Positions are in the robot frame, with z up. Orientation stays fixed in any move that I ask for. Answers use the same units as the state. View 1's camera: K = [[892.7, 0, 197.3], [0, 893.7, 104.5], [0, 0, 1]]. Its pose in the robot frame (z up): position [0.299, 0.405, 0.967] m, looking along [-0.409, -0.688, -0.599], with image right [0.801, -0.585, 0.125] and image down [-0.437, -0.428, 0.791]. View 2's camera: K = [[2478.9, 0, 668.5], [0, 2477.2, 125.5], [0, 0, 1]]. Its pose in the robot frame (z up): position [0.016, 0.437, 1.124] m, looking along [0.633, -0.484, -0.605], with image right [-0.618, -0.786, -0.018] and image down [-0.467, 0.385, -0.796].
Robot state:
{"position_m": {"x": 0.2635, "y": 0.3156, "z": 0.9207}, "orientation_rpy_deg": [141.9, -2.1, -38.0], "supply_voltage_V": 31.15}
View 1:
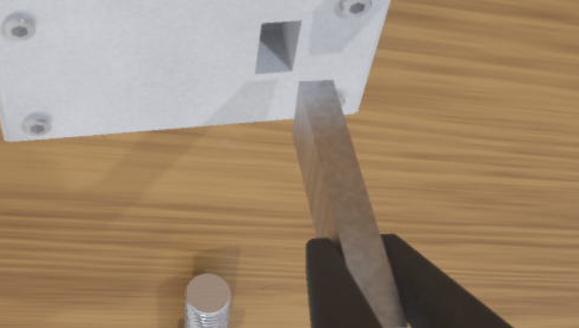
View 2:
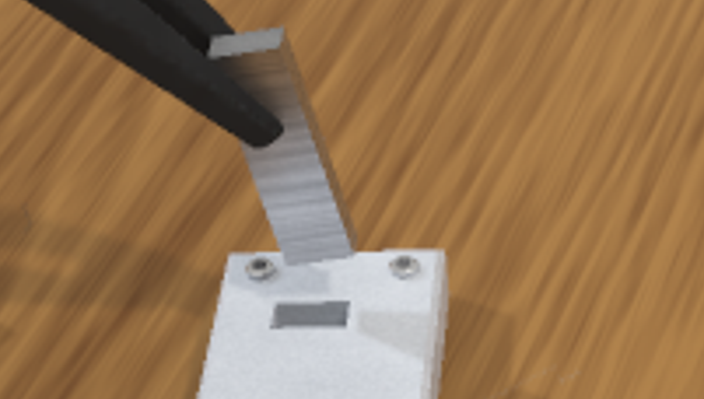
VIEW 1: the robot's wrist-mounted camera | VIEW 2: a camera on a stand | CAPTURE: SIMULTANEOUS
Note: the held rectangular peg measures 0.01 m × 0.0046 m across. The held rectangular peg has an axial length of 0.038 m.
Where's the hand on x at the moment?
0.2635 m
